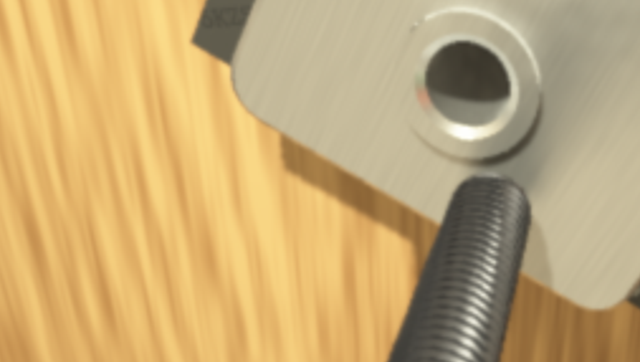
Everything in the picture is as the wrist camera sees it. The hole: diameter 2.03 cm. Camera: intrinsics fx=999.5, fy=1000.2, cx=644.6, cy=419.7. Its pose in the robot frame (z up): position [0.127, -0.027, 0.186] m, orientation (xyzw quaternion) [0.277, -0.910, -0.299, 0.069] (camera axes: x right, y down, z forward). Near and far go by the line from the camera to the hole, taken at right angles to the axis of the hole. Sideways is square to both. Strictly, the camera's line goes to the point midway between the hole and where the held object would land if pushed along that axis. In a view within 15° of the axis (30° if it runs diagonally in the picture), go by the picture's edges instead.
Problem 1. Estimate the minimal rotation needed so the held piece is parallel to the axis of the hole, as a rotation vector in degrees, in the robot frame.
[-1, 2, 0]

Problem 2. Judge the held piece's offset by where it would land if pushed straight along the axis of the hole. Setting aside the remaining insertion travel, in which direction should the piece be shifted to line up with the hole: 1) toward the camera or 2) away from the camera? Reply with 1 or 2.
1

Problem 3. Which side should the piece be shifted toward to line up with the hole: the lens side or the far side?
the lens side

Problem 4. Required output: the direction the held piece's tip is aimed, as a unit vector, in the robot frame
[0.03, 0.02, -1.00]

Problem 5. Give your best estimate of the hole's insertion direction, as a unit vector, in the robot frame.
[0.00, 0.00, -1.00]

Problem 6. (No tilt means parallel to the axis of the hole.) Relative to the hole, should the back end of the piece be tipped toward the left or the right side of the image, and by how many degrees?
Toward the left side, 2 degrees

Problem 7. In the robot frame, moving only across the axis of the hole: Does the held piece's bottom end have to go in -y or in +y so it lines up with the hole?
-y

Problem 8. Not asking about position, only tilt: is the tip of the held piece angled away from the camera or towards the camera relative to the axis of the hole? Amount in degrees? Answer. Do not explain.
Away, 1 degree

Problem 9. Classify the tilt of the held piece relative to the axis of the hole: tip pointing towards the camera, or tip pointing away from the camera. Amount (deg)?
Away, 1 degree

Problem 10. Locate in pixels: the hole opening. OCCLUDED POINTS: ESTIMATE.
(466, 87)

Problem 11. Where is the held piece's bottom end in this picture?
(491, 209)

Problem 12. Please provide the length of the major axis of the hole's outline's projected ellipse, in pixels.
92 px

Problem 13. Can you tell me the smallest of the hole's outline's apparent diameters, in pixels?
81 px

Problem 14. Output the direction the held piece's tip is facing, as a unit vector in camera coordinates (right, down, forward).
[0.00, -0.58, 0.81]

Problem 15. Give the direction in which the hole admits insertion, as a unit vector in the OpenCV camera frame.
[0.04, -0.58, 0.81]

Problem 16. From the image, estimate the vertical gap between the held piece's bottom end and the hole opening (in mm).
8 mm

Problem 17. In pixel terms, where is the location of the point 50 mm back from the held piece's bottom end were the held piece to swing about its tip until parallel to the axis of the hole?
(450, 311)

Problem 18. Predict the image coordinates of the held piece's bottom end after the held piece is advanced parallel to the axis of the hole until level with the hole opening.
(497, 195)

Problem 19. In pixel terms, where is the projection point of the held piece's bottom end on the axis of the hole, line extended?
(459, 98)

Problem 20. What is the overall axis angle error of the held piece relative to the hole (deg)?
2 degrees
